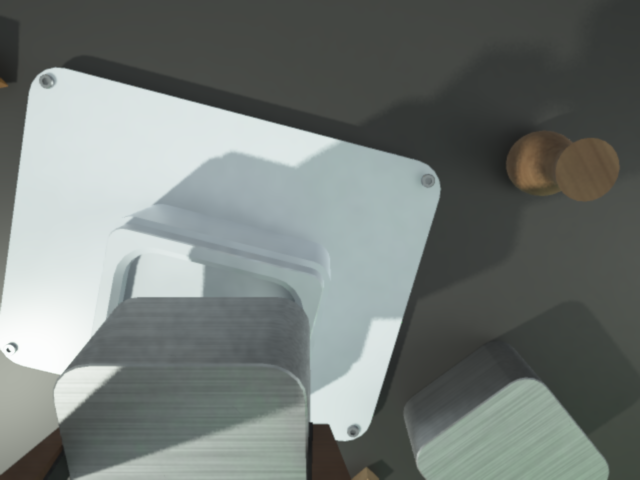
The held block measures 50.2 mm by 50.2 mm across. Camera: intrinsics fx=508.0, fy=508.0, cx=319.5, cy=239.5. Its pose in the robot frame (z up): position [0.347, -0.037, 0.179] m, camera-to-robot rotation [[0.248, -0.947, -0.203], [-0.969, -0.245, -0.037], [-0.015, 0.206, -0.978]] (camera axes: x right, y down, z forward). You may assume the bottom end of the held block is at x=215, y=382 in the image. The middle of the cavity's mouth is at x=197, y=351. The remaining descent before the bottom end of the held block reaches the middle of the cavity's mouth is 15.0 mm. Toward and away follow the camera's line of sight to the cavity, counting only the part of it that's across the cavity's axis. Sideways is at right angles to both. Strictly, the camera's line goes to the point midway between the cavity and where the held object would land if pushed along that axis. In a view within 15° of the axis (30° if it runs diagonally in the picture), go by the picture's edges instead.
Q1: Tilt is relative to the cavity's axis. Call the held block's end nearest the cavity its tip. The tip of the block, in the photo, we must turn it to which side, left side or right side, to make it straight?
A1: right

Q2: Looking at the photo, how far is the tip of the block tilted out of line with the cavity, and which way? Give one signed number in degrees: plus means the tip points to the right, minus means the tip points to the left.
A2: -4°

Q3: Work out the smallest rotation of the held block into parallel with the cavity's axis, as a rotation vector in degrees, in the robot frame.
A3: [-3, 7, 0]

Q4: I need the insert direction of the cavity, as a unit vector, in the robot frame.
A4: [0.00, 0.00, -1.00]

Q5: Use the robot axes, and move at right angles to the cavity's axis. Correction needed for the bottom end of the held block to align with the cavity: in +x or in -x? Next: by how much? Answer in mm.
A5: -x, 0.4 mm

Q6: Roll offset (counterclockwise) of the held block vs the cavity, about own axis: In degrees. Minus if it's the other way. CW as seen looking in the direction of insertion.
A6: 14

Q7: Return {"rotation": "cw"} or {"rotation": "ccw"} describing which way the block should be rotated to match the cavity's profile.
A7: {"rotation": "cw"}

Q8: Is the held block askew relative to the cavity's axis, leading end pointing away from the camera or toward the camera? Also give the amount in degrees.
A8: Toward, 6°

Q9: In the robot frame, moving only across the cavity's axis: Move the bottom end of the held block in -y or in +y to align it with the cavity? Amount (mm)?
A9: +y, 8.6 mm

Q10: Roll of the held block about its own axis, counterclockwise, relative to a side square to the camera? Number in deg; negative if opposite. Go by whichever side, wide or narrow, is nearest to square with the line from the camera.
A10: 19
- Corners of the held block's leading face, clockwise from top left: x=106, y=296, x=309, y=296, x=310, y=458, x=131, y=458
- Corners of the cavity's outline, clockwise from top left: x=125, y=247, x=303, y=291, x=262, y=447, x=96, y=408
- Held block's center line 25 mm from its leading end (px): x=192, y=451
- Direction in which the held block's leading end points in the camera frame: [0.00, -0.34, 0.94]
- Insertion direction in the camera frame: [0.01, -0.21, 0.98]
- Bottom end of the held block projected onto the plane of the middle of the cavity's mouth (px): x=226, y=357
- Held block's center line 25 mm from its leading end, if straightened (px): x=189, y=438
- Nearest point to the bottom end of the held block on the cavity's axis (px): x=182, y=375
